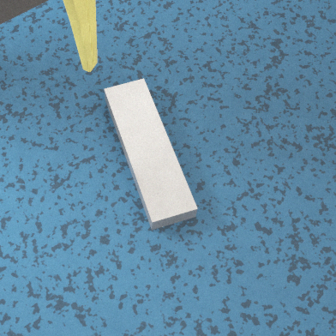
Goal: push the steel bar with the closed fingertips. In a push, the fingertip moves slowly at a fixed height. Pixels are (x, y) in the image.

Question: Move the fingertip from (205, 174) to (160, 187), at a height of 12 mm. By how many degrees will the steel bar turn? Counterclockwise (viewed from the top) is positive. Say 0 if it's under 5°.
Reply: -18
